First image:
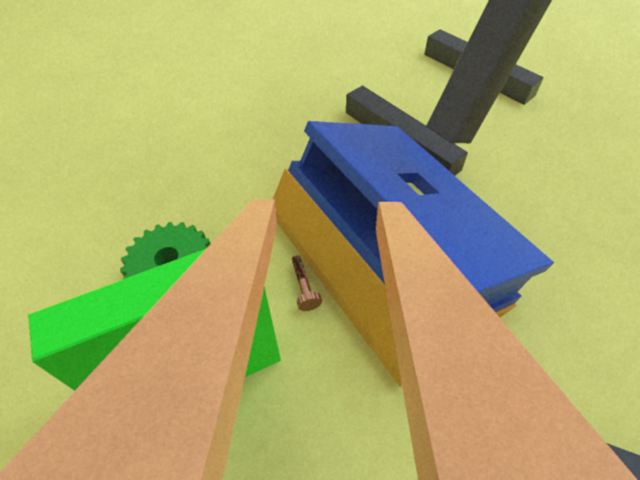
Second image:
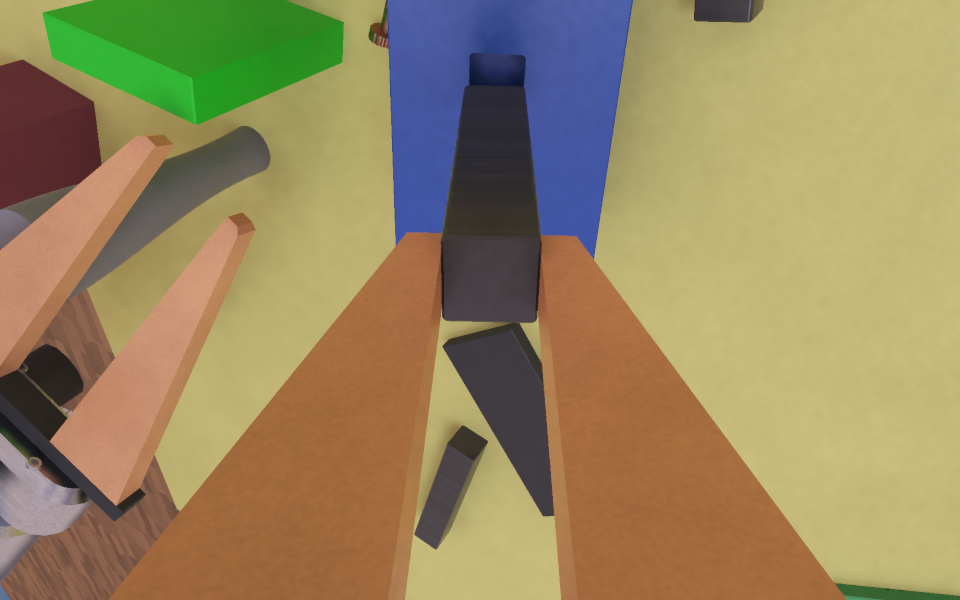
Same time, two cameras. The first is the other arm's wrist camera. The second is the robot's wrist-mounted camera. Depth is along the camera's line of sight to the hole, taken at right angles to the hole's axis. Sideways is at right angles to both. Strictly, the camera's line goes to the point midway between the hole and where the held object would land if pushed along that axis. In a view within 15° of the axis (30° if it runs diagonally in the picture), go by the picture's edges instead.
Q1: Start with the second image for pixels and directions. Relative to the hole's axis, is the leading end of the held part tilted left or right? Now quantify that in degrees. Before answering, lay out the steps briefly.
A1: Leading end at (494, 115)
50 mm back along its center line: (492, 189)
If it were straight, that would be at (489, 208)
The difference has a component of 2.4 px right
At about 4.86 px/mm, that's 2.4 / 4.86 = 0.5 mm
Its rear end leans asin(0.5 / 50) = 1° that way, so its leading end points left
So: 1 degree left
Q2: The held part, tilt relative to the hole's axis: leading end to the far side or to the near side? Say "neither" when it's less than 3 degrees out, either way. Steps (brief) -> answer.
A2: If it were straight, the held part would be seen about 22° from end-on
It's seen about 17° from end-on
Its rear end leans 22 - 17 = 5° to the near side, so its leading end points to the far side
So: far side
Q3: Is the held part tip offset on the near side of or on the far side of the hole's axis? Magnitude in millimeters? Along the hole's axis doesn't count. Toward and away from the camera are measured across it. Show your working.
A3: The second image: leading end at (494, 115), hole at (496, 81)
The first image: leading end at (448, 135), hole at (418, 183)
Let g be the gap along the axis, d the offset away from the second image's camera, and s the offset to the right in the second image
s ≈ -0.2 mm
In the second image it looks 8.5 mm out along the axis: 0.33 g + 0.94 d = 8.5
In the first image it looks 23.9 mm out along the axis: 0.92 g - 0.19 d + 0.34 s = 23.9
Solving: g = 26.0 mm, d = -0.1 mm
So: 0.1 mm to the near side
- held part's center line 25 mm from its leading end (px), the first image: (478, 78)
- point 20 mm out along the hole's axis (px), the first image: (441, 146)
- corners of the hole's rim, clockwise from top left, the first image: (396, 173), (417, 172), (440, 193), (419, 195)
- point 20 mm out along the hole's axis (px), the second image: (495, 107)
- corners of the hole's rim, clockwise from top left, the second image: (469, 52), (526, 55), (522, 109), (468, 107)
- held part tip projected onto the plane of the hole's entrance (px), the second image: (496, 81)
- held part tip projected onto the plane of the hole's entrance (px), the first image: (418, 183)
